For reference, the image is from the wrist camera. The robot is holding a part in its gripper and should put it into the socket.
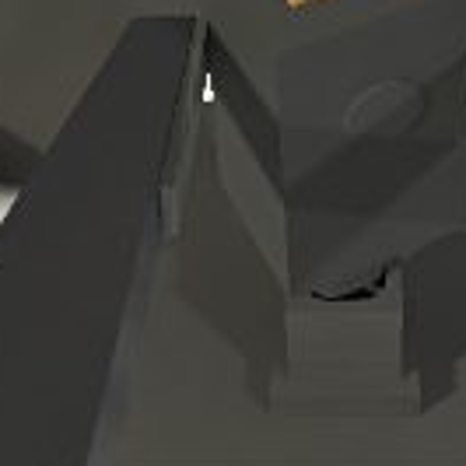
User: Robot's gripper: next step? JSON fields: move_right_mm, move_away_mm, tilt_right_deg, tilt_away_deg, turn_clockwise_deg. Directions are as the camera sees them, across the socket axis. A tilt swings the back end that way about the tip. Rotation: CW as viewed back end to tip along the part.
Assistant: {"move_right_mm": -0.2, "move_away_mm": -0.1, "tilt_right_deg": 0, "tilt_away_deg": 0, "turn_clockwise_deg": 27}
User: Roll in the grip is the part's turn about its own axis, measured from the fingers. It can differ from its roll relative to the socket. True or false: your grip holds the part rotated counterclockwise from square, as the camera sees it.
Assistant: True
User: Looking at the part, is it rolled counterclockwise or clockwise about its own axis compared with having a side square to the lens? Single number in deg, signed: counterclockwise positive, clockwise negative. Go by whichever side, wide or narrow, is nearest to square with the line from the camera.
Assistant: 26
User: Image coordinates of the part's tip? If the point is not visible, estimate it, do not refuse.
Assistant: [346, 274]
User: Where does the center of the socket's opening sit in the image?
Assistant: [344, 276]
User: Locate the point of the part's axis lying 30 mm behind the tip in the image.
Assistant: [342, 76]
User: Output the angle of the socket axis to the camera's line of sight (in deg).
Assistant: 36°
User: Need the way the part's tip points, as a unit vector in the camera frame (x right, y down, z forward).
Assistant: [0.00, 0.71, 0.71]
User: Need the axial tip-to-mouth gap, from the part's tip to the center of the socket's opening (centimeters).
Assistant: 0.04 cm
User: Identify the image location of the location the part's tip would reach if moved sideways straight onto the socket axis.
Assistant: [344, 274]
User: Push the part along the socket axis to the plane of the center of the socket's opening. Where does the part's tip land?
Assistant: [346, 276]
